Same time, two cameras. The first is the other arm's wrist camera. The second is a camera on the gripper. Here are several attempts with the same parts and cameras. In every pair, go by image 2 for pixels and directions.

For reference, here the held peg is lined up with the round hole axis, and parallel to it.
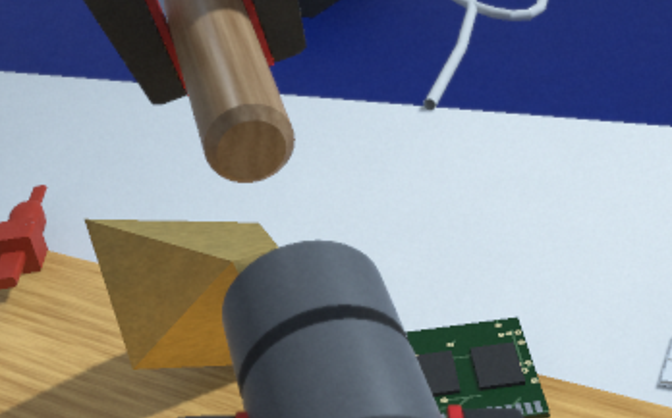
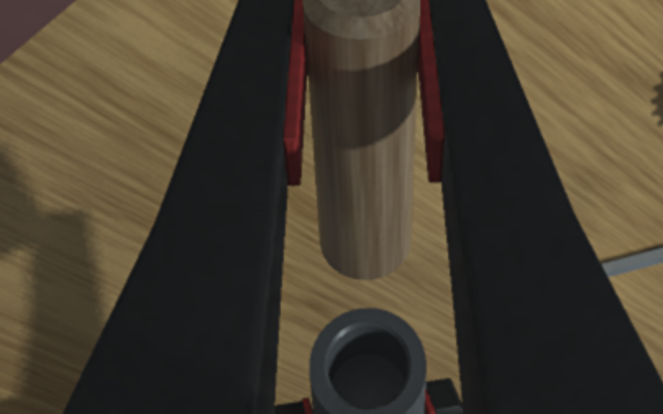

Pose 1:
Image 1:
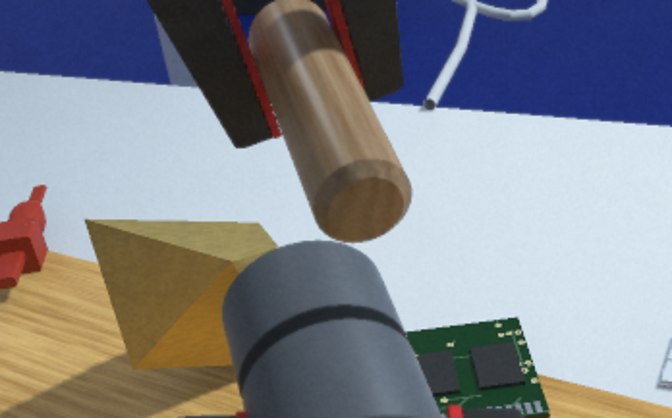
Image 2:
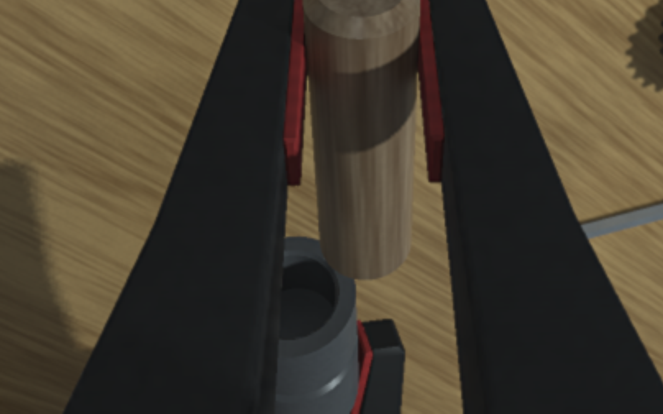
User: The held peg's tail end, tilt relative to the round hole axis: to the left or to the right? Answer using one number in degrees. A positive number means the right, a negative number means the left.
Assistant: 0
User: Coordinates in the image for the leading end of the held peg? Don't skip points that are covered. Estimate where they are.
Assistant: (365, 244)
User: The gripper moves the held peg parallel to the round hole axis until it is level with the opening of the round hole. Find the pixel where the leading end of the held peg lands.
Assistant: (366, 292)
